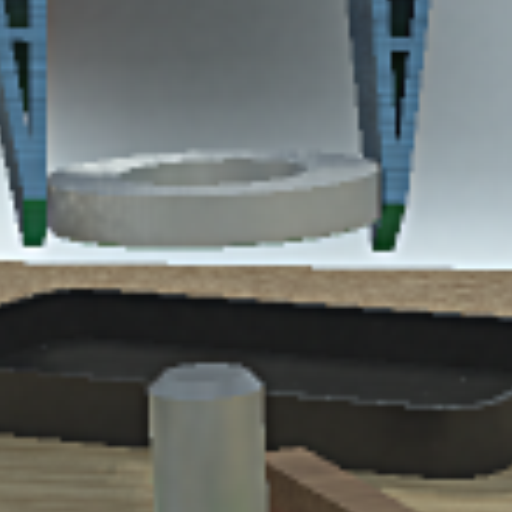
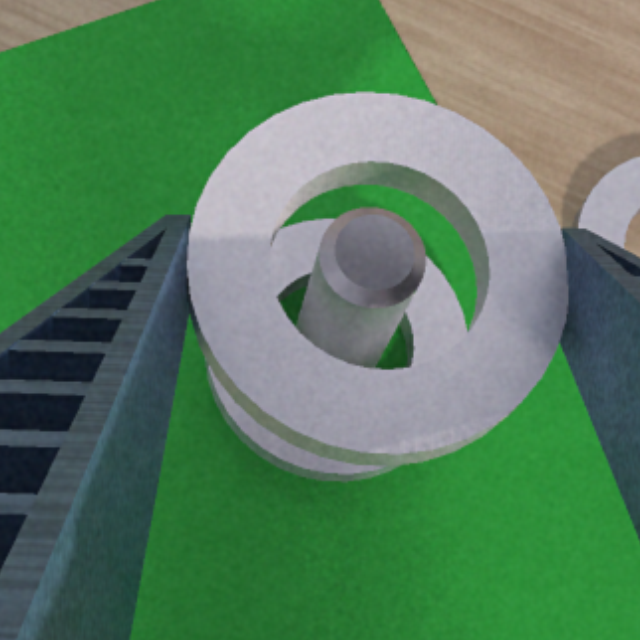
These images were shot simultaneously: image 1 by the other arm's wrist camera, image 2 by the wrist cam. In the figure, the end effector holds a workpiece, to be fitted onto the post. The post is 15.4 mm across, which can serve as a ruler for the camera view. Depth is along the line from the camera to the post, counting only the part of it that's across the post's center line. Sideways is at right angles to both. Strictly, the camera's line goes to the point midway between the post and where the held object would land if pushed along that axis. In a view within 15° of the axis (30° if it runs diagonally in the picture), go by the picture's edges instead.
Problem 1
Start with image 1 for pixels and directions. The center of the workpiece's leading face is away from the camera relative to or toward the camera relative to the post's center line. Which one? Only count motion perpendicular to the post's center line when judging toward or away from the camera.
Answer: away
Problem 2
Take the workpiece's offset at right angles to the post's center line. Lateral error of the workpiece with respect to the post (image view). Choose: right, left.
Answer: Right
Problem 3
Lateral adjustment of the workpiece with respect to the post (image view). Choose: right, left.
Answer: Left
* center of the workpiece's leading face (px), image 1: (214, 221)
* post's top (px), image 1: (204, 372)
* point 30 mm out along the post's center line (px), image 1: (194, 148)
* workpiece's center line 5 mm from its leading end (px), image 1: (212, 185)
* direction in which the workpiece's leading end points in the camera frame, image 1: [0.03, 0.97, 0.23]
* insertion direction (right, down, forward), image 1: [0.03, 0.97, 0.23]
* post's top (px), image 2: (374, 251)
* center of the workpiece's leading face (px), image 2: (371, 281)
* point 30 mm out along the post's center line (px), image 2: (412, 159)
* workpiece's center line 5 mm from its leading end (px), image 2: (377, 267)
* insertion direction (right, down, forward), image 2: [-0.08, 0.41, 0.91]
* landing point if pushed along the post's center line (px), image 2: (351, 327)
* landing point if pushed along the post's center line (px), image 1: (220, 354)
